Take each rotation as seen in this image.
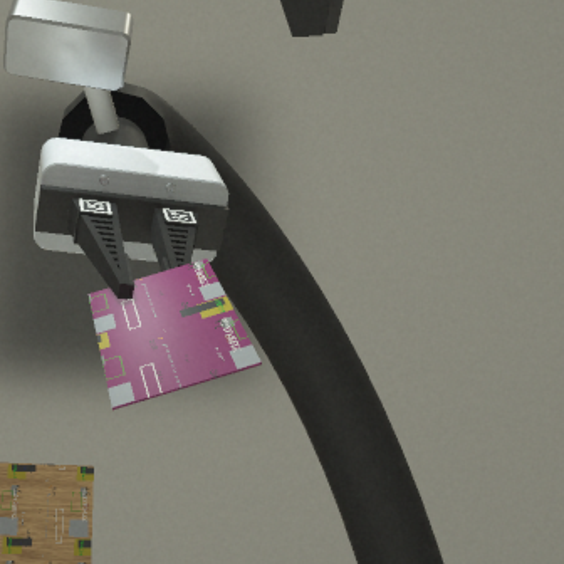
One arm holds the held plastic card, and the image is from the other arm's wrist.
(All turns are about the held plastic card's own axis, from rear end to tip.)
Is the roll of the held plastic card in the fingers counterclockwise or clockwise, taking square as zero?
counterclockwise
